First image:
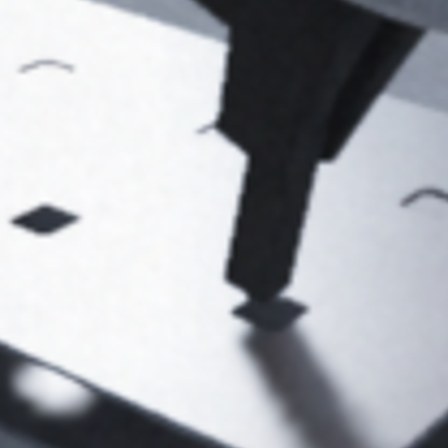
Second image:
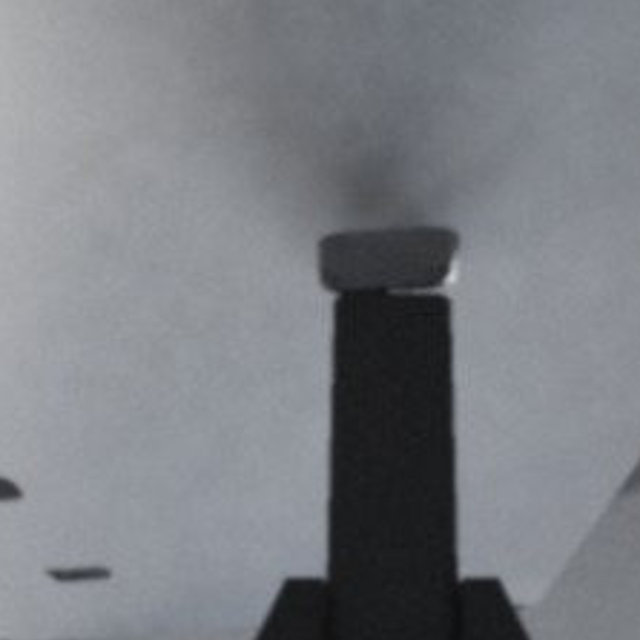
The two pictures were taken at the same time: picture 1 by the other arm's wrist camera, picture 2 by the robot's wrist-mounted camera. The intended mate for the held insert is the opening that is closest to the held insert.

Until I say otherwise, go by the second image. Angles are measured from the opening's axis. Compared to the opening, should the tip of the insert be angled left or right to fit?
Left.

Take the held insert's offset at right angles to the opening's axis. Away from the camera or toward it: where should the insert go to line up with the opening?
Toward it

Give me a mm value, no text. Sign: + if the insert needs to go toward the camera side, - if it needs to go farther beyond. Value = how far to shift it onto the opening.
3

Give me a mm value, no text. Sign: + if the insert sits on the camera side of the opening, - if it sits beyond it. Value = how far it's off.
-3

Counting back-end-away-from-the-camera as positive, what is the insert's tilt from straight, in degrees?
-10 degrees
